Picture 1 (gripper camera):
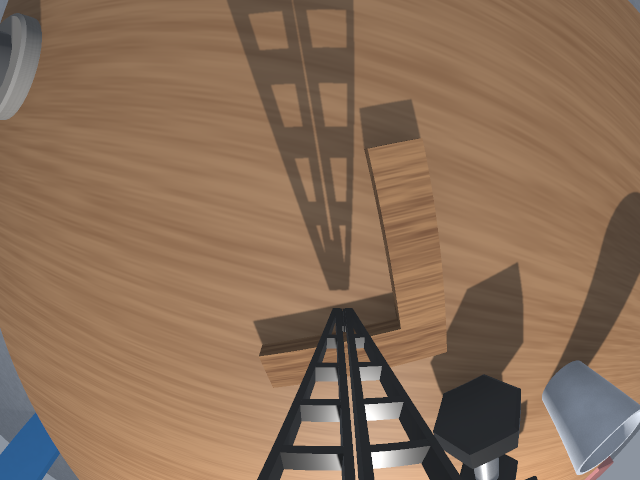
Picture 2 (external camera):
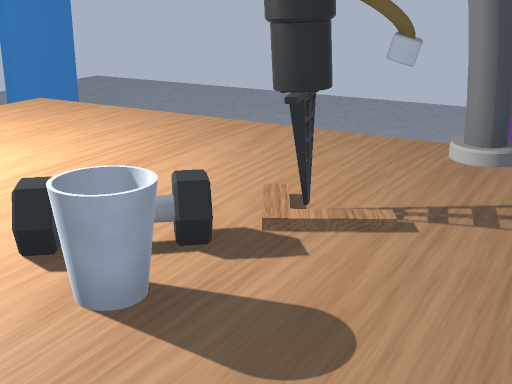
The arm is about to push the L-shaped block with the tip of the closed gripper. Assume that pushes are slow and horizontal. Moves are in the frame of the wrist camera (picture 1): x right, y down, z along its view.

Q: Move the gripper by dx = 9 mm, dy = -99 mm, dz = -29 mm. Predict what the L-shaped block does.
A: It slides along with almost no turn.

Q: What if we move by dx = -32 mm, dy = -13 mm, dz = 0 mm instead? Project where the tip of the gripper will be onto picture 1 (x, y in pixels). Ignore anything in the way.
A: (282, 287)
